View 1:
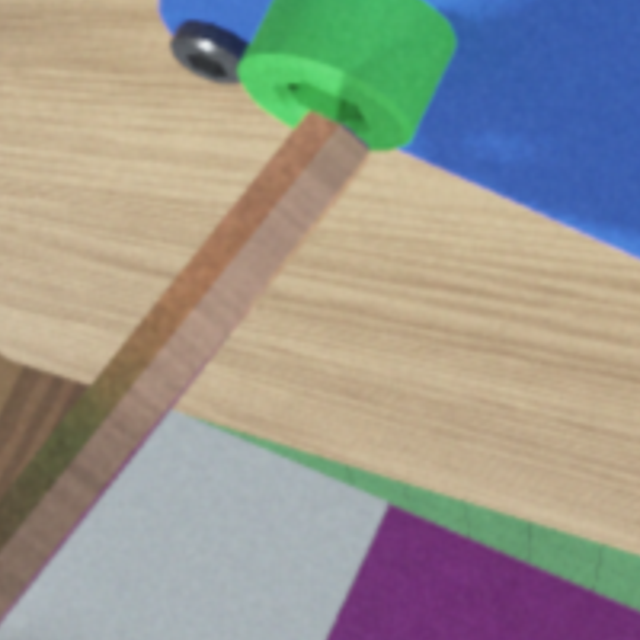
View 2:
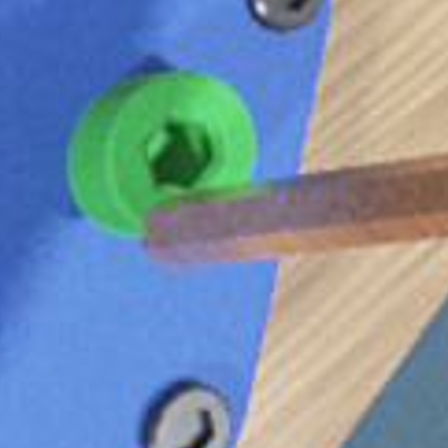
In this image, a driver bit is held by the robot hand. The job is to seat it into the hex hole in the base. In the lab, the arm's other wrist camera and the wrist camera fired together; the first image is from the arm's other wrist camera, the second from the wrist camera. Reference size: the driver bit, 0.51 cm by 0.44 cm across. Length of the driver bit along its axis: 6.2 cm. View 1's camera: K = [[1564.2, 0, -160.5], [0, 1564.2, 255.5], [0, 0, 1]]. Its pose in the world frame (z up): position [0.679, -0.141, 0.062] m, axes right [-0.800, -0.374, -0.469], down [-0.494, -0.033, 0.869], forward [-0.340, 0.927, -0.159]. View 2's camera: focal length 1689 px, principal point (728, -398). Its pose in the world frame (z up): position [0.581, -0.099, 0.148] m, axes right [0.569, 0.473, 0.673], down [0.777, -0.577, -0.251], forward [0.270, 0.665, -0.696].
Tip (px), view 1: (341, 133)
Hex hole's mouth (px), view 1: (321, 108)
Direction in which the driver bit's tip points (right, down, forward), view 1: [0.62, -0.78, 0.00]
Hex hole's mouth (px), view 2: (184, 152)
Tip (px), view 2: (165, 231)
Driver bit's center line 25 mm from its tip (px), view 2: (417, 198)
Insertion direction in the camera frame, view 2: [-0.67, 0.25, 0.70]
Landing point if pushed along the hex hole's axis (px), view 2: (146, 230)
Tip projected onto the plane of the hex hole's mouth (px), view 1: (362, 88)
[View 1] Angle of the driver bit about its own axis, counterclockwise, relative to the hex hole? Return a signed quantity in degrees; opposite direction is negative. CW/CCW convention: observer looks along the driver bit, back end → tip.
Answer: -22
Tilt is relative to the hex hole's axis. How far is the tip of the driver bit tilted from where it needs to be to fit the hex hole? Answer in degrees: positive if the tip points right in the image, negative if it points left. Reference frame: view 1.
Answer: +12°
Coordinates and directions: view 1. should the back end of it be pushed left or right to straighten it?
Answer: right
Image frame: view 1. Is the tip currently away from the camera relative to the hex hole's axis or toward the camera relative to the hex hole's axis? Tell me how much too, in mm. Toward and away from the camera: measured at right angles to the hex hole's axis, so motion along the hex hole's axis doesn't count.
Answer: Toward, 6 mm
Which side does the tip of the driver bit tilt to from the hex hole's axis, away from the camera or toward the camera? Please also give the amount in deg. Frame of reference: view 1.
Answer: Toward, 6 deg
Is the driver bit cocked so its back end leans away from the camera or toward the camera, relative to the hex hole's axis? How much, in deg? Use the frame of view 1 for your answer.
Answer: Away, 6 deg
